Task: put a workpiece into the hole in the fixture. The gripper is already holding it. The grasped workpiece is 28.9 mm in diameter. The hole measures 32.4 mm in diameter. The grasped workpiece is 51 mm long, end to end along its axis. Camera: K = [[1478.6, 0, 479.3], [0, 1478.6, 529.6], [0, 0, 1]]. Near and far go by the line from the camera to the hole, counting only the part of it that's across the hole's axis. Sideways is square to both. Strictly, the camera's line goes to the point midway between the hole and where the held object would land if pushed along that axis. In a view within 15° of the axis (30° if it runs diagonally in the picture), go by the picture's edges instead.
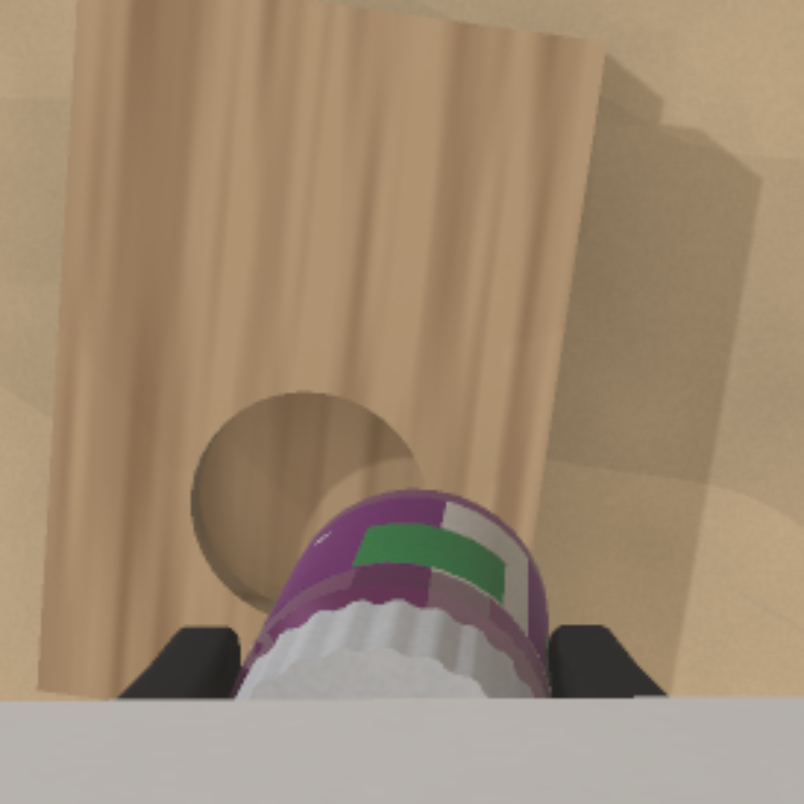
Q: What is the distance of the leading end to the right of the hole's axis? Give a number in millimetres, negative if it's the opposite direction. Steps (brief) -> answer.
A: Leading end at [419, 609], hole at [309, 510]
Gap along the axis ≈ 35.7 mm
Pushed straight in, it lands at [437, 527]
Its miss has a component of 125.8 px right
Scale that way ≈ 7.39 px/mm
Offset = 125.8 / 7.39 = 17.0 mm
Answer: 17.0
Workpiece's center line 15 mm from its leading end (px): [408, 655]
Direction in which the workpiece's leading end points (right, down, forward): [0.03, -0.26, 0.97]
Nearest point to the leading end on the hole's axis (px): [264, 588]
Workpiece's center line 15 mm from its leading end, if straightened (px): [408, 655]
